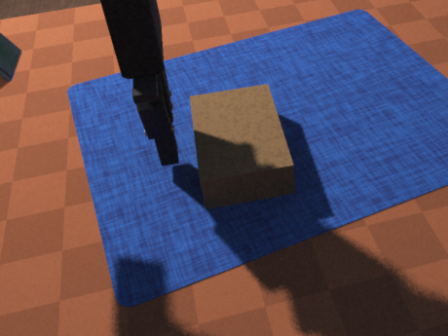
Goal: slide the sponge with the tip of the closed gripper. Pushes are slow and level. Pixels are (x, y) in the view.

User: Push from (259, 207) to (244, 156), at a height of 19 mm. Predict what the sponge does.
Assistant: It slides along with almost no turn.
